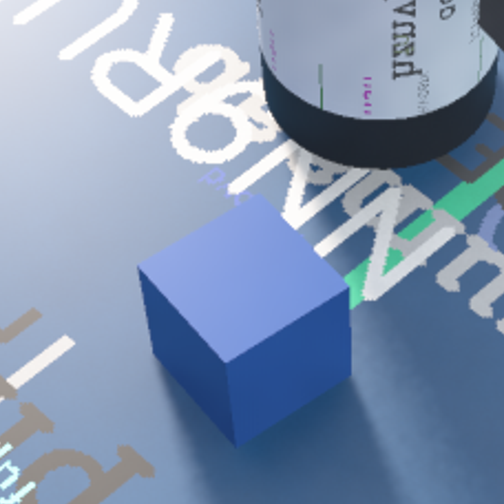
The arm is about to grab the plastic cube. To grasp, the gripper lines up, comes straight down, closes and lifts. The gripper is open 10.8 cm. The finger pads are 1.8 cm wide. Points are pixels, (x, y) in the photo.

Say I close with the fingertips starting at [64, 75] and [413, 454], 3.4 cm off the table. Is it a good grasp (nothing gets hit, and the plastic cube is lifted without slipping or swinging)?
No
